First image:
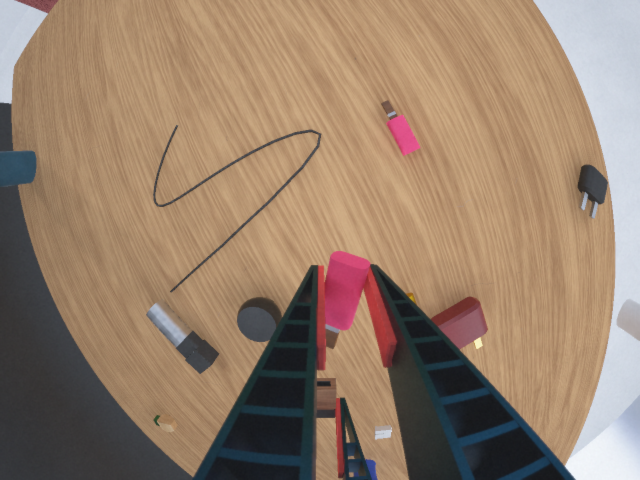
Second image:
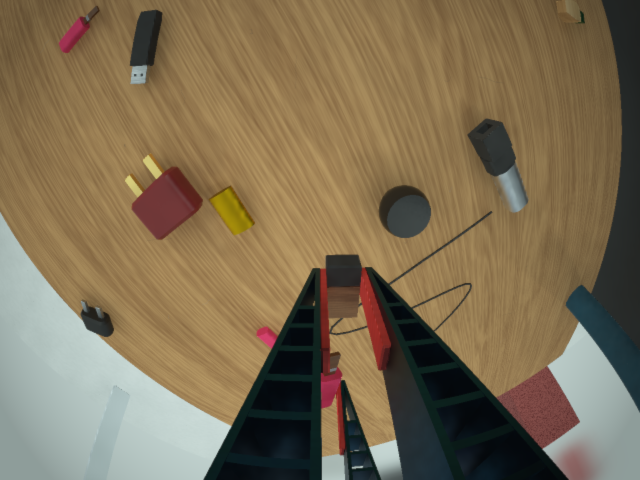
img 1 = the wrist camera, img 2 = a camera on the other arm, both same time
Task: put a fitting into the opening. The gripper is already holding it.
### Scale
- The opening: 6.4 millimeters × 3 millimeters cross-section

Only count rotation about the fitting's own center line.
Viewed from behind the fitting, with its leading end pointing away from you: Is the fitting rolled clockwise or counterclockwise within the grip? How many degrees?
clockwise, 24°

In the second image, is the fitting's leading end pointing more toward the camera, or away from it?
toward

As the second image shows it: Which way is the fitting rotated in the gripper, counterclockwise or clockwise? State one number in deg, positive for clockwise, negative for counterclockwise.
-24

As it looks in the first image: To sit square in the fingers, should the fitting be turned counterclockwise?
yes

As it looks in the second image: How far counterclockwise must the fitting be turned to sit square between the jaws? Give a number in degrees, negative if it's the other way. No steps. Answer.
-24
